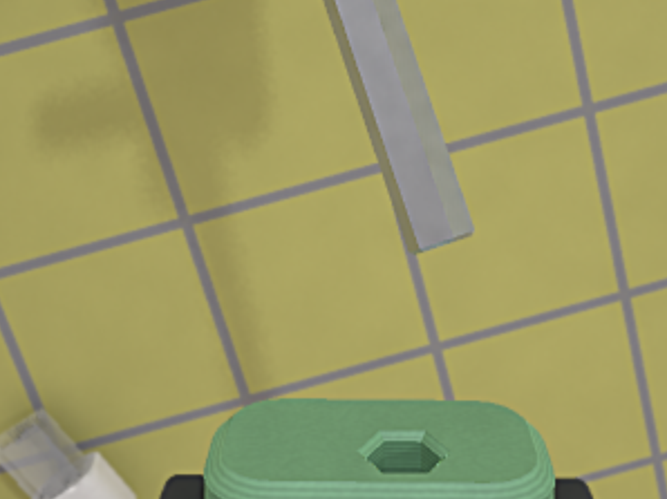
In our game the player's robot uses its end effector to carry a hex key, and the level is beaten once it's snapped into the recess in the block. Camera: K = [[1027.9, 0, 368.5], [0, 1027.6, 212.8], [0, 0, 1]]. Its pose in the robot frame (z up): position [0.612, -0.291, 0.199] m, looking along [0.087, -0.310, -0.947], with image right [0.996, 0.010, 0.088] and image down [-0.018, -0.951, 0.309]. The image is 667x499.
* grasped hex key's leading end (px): (442, 245)
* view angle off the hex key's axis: 89 degrees
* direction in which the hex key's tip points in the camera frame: [0.32, 0.95, -0.04]
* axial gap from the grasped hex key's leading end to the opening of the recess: 0.0227 m
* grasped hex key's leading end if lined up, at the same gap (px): (409, 256)
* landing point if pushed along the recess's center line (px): (435, 435)
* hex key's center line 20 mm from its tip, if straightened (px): (450, 56)
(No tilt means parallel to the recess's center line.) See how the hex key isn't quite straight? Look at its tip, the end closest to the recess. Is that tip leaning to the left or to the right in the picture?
Right
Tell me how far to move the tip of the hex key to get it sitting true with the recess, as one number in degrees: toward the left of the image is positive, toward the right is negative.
21°
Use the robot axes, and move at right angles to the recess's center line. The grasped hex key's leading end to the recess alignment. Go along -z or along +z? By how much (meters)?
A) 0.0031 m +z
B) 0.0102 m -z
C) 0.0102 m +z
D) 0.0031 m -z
A
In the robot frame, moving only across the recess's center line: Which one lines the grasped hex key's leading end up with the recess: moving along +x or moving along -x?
-x
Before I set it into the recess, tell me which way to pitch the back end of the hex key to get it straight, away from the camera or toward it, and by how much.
Toward the camera by 19°
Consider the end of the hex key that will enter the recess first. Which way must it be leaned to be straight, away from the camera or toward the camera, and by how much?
Away from the camera, 19°
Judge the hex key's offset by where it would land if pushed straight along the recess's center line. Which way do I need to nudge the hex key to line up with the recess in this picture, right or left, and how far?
Left, 3.4 mm
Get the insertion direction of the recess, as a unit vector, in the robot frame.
[-0.01, -1.00, 0.01]
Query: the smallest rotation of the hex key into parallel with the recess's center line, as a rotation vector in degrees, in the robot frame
[21, 0, -18]
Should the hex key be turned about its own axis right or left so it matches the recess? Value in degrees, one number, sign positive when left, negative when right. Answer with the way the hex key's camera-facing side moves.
-11
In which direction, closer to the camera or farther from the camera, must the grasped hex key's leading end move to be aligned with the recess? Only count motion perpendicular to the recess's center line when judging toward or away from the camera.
closer
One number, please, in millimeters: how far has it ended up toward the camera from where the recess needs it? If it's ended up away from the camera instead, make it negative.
-3.7 mm
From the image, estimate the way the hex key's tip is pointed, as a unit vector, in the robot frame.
[0.30, -0.88, 0.36]
